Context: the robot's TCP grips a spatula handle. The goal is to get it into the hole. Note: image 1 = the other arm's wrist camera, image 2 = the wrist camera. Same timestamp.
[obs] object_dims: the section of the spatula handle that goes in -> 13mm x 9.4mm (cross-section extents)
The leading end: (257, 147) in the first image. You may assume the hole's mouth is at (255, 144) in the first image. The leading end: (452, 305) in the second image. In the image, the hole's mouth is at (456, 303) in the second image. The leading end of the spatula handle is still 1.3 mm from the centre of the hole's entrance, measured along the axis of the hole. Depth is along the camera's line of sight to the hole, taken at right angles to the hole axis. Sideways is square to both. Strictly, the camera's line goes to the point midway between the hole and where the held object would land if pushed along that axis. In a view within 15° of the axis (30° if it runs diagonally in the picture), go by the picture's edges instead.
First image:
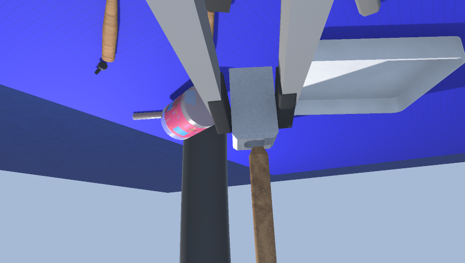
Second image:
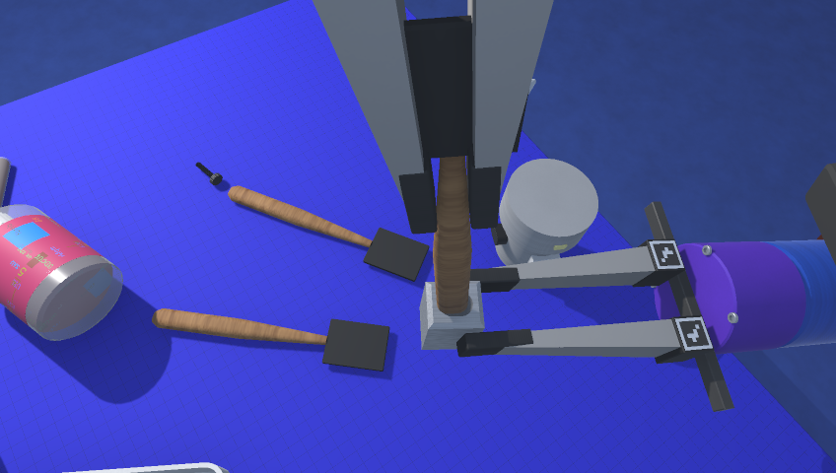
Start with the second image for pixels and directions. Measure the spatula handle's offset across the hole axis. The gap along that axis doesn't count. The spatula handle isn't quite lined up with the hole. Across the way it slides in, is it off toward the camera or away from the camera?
toward
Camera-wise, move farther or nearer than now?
Farther
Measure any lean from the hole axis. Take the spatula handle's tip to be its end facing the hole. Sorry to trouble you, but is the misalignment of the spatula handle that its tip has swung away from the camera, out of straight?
Yes
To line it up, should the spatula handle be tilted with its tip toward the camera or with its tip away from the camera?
Tilt it 3.5° with its tip toward the camera.
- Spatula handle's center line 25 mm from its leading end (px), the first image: (261, 198)
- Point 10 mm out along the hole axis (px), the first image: (256, 164)
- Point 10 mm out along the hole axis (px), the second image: (459, 295)
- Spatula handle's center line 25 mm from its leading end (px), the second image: (452, 285)
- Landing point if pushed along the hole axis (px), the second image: (451, 306)
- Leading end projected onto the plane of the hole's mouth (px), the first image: (257, 145)
